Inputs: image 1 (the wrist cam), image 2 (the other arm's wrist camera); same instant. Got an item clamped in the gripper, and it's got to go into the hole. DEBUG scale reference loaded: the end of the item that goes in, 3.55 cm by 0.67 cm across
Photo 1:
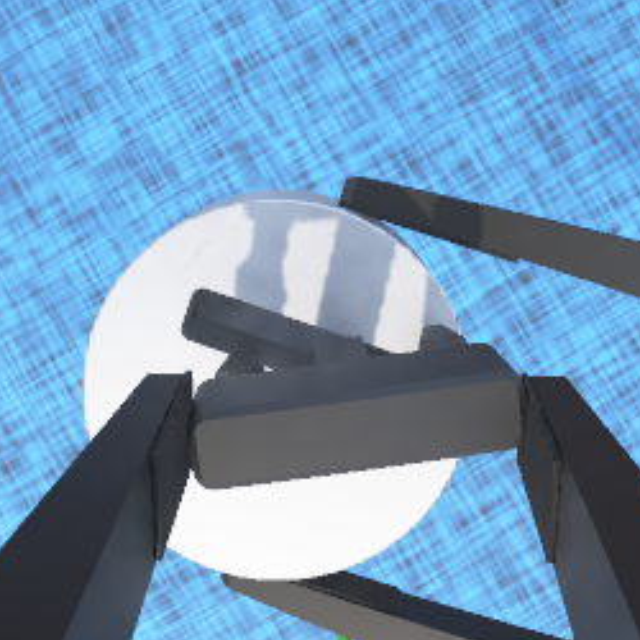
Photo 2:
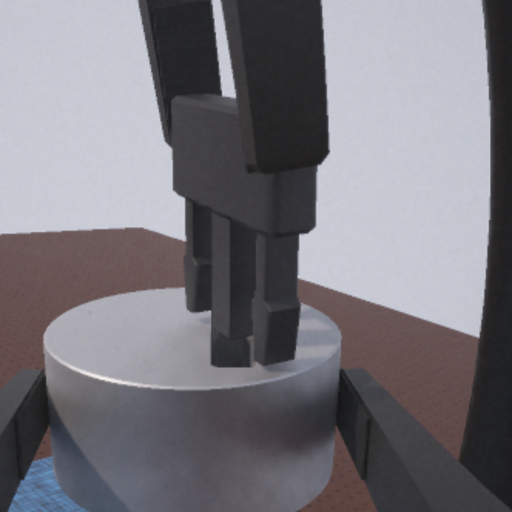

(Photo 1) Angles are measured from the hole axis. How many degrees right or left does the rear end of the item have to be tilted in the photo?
2° left.

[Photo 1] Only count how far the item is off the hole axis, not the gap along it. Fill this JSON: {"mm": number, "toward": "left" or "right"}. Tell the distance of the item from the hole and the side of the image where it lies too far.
{"mm": 5, "toward": "right"}

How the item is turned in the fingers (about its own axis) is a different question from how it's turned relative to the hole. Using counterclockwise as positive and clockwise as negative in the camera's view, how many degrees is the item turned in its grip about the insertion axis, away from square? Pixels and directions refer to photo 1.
+8°

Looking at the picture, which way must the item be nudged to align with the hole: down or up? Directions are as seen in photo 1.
Up

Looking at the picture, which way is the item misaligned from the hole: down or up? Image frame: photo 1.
Down

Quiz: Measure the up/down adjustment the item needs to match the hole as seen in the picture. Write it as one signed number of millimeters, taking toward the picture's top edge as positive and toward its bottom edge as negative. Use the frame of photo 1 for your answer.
+1 mm

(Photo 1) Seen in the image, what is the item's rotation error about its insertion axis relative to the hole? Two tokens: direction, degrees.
anticlockwise 26
